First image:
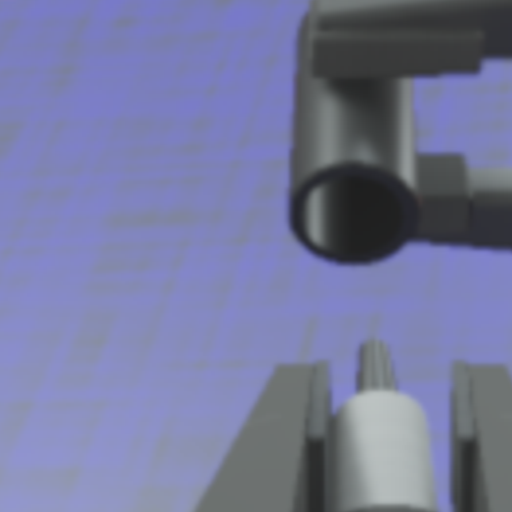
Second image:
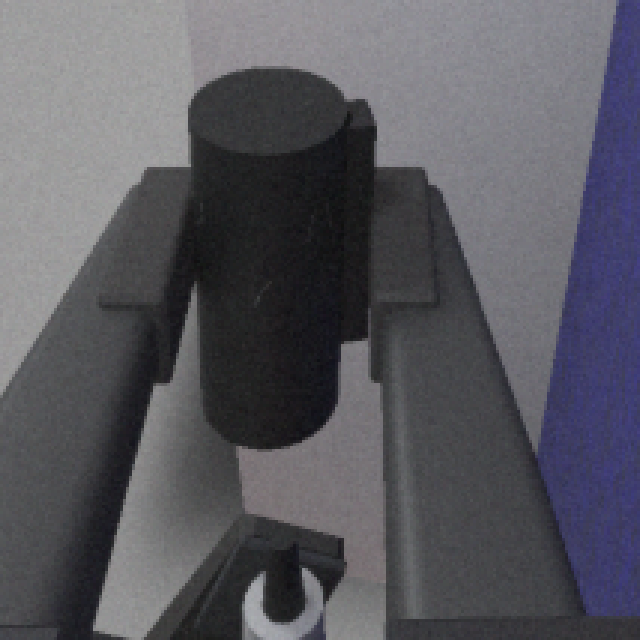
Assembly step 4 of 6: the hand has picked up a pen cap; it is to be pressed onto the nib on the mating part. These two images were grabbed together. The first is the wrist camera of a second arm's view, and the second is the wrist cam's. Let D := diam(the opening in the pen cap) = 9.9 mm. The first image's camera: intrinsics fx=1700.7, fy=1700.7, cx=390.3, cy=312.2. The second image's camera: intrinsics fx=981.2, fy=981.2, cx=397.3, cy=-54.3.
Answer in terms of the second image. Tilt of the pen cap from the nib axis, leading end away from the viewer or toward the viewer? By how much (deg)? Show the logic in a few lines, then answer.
Leading end at [271, 392]
30 mm back along its center line: [269, 131]
If it were straight, that would be at [263, 124]
The difference has a component of 7.2 px toward the viewer
At about 6.36 px/mm, that's 7.2 / 6.36 = 1.1 mm
Its rear end leans asin(1.1 / 30) = 2° that way, so its leading end points away from the viewer
Answer: Away, 2 deg
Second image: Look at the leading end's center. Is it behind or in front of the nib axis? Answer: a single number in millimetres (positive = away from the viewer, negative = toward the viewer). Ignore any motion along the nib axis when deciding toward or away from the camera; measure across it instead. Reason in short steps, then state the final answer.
The second image: leading end at [271, 392], nib at [282, 538]
The first image: leading end at [353, 216], nib at [373, 349]
Let g be the gap along the axis, d the offset away from the second image's camera, and s the offset to the right in the second image
s ≈ -0.7 mm
In the second image it looks 12.1 mm out along the axis: 0.61 g + 0.79 d = 12.1
In the first image it looks -1.2 mm across the axis (right is positive): -0.99 d - 0.16 s = -1.2
Solving: g = 18.1 mm, d = 1.3 mm
Answer: +1.3
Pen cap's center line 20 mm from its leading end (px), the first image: [353, 103]
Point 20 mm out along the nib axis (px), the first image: [365, 212]
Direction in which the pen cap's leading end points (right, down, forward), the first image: [0.02, 0.65, -0.76]
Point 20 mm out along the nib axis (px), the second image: [278, 388]
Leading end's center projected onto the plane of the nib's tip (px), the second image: [274, 527]
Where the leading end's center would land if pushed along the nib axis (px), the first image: [360, 342]
